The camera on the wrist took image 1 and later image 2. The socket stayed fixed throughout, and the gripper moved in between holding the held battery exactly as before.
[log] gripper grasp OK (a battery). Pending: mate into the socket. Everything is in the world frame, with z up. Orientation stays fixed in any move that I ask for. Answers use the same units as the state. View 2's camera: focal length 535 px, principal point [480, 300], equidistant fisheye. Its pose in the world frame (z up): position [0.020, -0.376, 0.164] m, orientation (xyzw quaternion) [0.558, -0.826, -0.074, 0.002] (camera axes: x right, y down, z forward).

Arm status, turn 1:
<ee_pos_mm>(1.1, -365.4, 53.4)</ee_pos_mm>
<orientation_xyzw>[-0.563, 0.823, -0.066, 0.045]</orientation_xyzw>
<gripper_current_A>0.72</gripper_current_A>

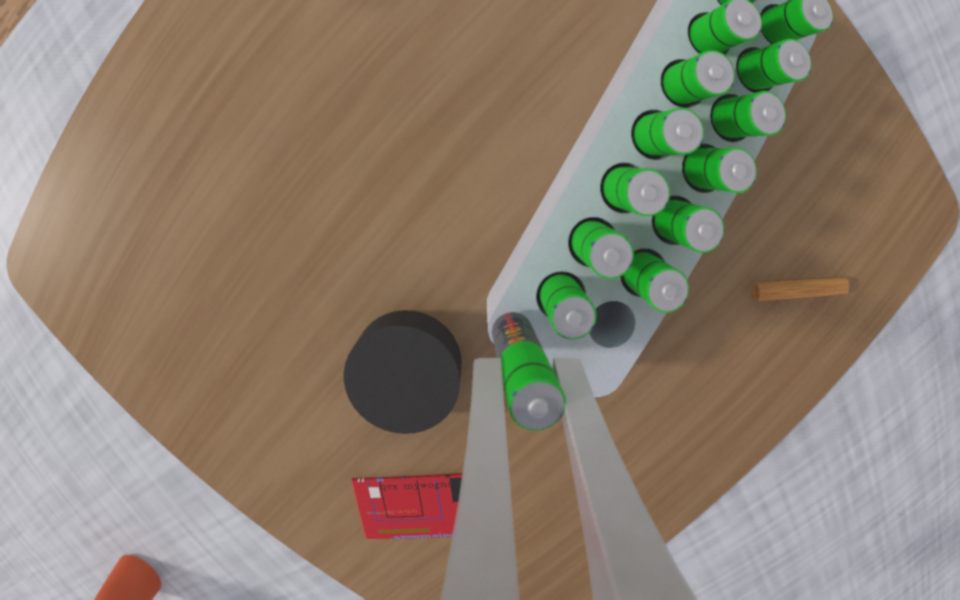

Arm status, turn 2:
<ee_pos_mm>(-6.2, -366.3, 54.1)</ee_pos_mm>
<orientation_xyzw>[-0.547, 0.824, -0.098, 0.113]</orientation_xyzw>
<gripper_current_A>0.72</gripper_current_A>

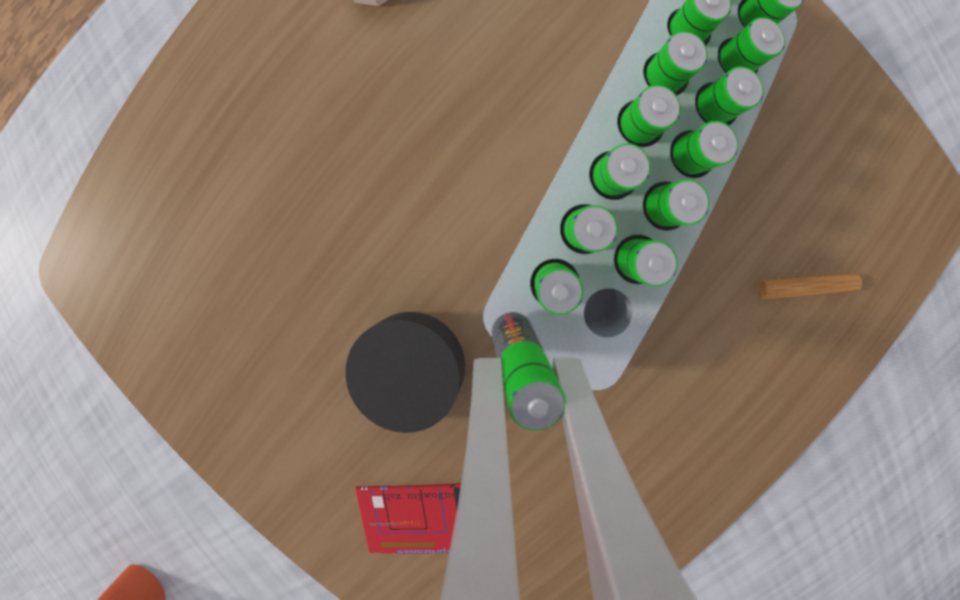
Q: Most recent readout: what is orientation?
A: [-0.547, 0.824, -0.098, 0.113]
